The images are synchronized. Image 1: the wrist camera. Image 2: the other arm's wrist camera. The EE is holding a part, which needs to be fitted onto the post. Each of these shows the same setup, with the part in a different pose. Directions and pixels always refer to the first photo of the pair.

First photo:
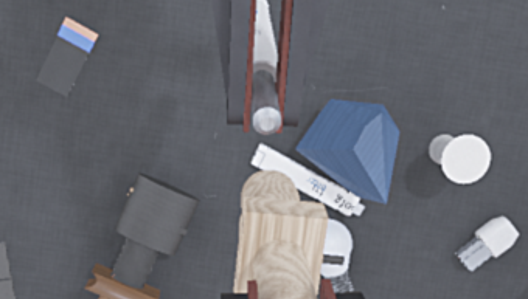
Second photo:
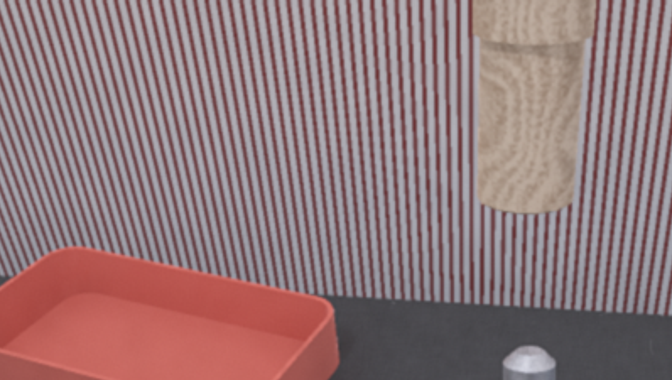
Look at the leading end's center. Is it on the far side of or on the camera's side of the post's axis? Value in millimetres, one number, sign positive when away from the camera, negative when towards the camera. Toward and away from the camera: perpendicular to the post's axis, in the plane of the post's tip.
11.0
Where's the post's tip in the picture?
x=267, y=123
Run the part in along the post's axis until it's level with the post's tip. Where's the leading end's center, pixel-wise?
x=265, y=163

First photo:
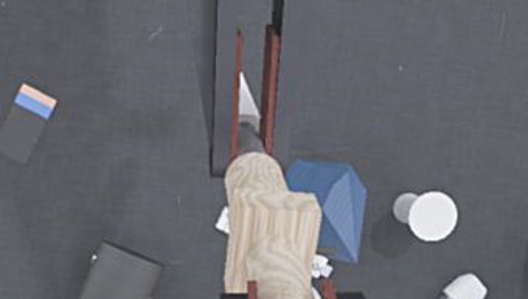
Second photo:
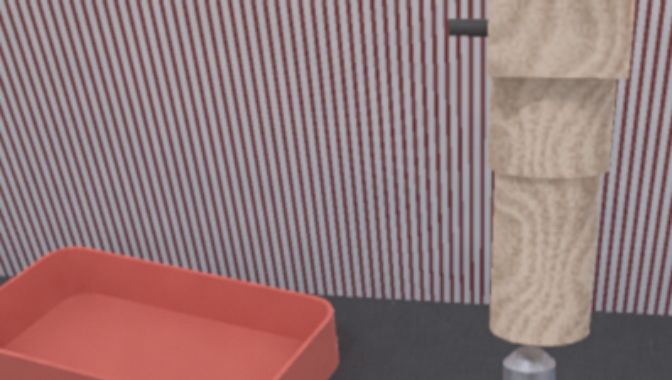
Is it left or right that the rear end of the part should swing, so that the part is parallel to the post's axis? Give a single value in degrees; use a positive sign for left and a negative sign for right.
-1
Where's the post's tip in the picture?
x=257, y=173
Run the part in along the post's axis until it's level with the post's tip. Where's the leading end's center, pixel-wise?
x=252, y=175
